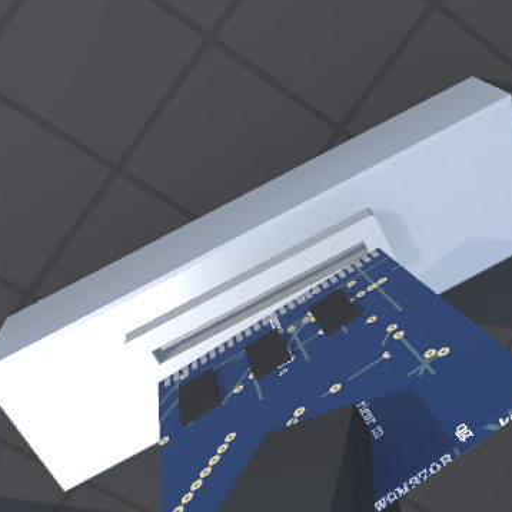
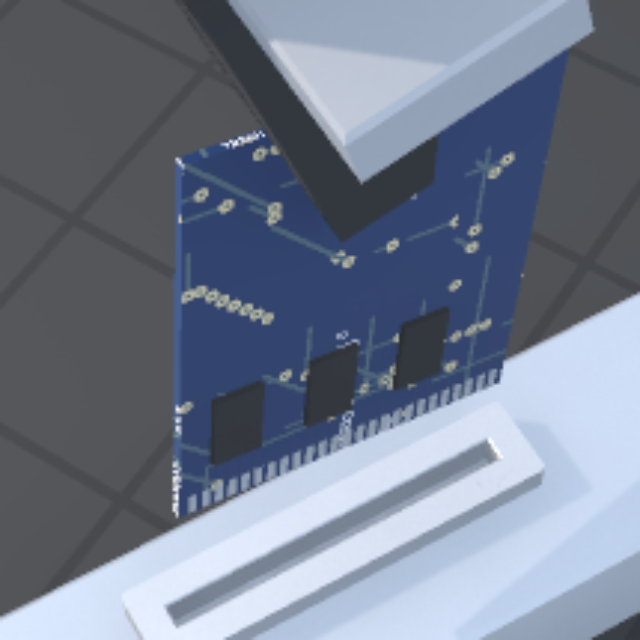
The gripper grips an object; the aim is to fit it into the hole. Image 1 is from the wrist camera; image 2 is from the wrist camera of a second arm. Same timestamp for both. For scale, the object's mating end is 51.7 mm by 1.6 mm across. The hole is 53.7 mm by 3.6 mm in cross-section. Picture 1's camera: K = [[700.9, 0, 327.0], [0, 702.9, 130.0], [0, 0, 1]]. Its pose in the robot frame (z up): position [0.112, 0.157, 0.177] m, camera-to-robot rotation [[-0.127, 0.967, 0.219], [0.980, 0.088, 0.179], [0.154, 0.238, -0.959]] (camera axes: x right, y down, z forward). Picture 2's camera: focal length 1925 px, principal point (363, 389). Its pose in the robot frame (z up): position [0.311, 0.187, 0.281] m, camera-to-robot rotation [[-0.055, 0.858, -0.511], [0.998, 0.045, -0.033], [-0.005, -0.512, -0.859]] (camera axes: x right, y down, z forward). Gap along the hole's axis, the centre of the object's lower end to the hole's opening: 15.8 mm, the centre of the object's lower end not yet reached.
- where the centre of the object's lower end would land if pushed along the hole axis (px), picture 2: (343, 497)
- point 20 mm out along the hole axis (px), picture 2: (334, 463)
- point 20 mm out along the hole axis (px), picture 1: (268, 350)
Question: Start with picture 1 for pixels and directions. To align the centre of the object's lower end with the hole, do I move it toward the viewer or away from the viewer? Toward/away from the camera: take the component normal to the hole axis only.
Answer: away
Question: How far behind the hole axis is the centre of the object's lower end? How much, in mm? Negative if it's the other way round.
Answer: -5
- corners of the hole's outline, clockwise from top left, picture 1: (152, 352), (363, 241), (370, 254), (160, 364)
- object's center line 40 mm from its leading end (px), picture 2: (365, 245)
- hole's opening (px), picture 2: (336, 530)
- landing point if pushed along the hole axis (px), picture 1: (267, 281)
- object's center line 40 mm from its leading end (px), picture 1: (318, 408)
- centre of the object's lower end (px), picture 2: (342, 444)
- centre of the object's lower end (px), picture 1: (273, 315)
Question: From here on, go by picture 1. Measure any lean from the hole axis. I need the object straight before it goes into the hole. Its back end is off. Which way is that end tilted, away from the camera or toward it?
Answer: Toward the camera.
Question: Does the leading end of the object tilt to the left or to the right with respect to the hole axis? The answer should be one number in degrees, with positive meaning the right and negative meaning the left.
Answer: -6
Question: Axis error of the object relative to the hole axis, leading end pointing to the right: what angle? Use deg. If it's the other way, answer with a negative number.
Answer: -6
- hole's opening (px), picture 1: (262, 303)
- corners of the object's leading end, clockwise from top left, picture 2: (177, 508), (489, 377), (495, 385), (183, 517)
